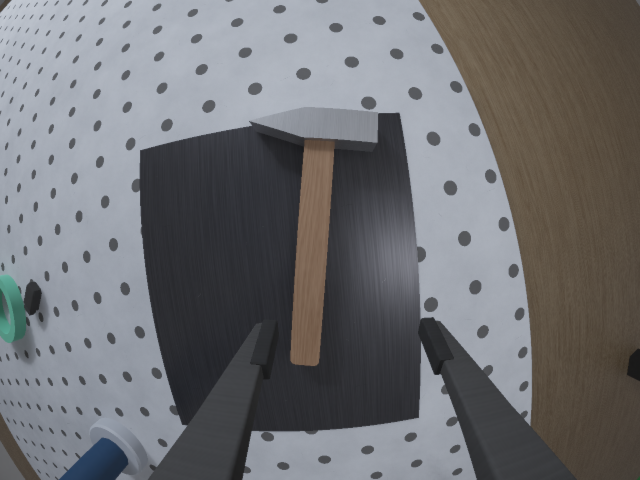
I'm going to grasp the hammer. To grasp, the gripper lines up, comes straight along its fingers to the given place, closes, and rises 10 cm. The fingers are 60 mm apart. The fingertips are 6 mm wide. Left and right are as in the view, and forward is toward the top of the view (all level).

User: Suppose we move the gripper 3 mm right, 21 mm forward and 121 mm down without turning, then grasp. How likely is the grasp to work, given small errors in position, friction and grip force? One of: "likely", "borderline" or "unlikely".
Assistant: unlikely

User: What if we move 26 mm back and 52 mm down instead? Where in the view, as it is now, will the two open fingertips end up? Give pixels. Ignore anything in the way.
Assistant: [293, 341] and [390, 340]

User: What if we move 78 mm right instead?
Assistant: [455, 323] and [550, 310]

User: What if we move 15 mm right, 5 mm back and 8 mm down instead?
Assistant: [315, 333] and [443, 328]

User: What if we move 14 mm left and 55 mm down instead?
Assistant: [271, 298] and [369, 298]

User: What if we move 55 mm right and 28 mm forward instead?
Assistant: [410, 262] and [524, 259]

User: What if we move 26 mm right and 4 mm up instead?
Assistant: [340, 331] and [474, 323]

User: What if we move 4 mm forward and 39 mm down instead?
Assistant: [289, 298] and [398, 297]

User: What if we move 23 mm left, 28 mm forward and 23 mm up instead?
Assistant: [200, 266] and [377, 268]
